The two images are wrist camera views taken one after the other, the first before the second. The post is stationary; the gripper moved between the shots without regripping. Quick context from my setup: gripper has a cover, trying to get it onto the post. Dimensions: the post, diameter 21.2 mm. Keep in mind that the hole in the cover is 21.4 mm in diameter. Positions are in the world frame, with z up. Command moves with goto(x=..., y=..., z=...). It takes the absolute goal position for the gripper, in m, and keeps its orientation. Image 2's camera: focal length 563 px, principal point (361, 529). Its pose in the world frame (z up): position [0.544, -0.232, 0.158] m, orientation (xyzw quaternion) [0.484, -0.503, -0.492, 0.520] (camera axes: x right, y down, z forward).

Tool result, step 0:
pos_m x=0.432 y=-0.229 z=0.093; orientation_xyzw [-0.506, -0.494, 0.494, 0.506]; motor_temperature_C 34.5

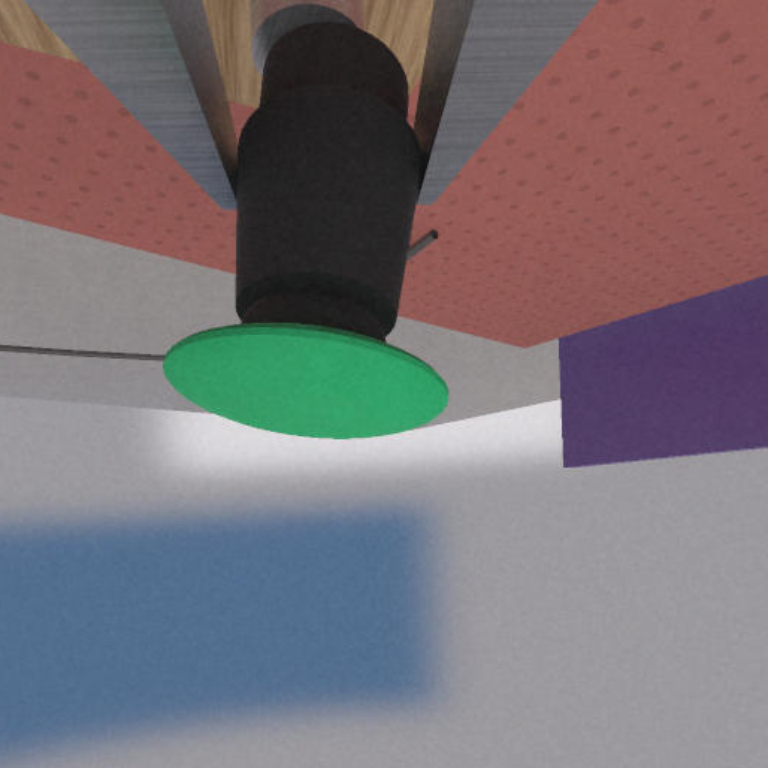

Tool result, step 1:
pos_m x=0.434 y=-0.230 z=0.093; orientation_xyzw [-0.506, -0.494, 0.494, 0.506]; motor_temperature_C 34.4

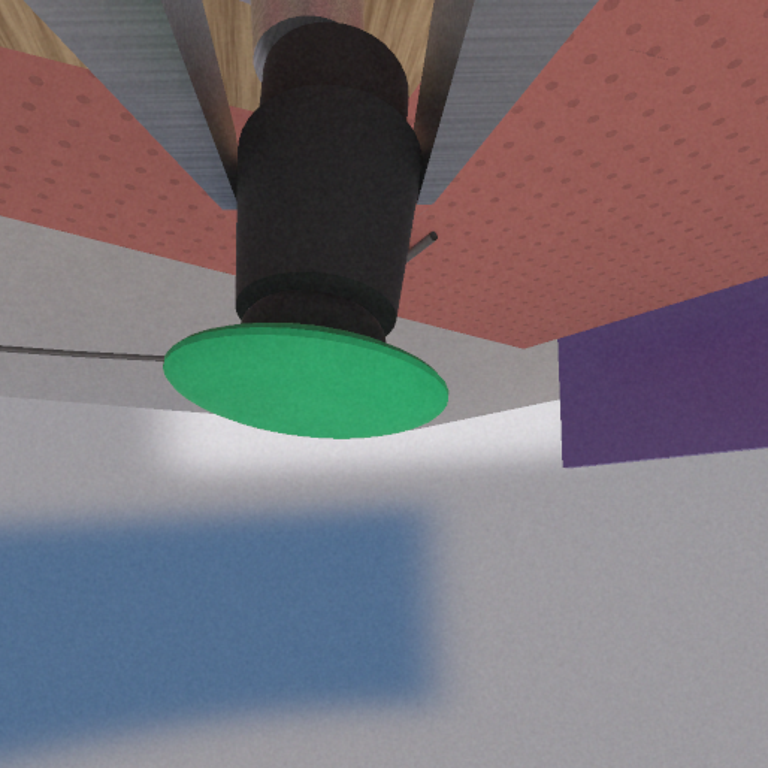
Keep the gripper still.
goto(x=0.434, y=-0.230, z=0.093)

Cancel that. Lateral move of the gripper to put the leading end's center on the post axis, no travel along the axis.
goto(x=0.435, y=-0.225, z=0.093)
